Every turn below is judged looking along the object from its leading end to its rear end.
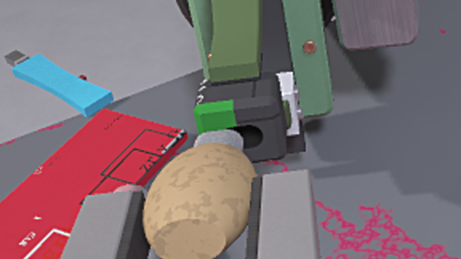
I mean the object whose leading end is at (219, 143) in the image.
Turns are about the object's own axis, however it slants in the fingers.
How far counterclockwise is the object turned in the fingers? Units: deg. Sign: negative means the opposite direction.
0
